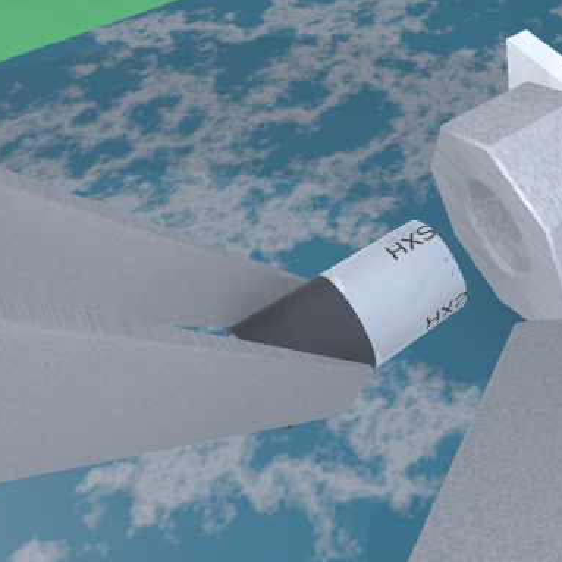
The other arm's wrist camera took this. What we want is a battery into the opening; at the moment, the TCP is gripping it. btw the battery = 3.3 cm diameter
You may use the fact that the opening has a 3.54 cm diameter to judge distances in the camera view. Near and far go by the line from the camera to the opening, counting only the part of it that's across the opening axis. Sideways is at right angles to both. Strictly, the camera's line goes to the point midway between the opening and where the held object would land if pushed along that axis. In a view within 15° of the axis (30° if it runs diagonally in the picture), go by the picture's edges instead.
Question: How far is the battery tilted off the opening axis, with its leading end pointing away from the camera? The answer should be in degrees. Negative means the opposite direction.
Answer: 6.1

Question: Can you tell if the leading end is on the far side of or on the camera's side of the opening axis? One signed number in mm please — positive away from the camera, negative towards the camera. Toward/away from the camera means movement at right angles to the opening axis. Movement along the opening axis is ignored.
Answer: 7
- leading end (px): (436, 263)
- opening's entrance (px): (495, 230)
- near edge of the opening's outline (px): (511, 220)
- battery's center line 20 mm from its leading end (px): (383, 297)
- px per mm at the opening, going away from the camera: 1.0
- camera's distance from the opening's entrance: 24.8 cm
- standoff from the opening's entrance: 21 mm
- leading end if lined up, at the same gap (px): (442, 263)
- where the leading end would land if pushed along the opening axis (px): (488, 230)
